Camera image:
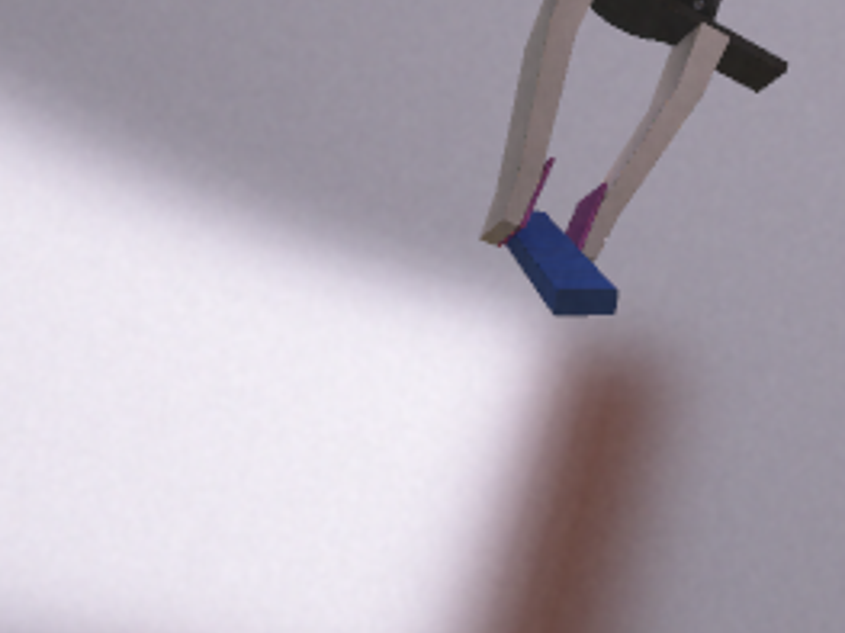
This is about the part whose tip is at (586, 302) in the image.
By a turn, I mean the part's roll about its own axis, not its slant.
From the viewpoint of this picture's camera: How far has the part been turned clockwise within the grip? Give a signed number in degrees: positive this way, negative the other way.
-20
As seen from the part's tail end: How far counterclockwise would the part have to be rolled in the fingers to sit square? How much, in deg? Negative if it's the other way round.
20
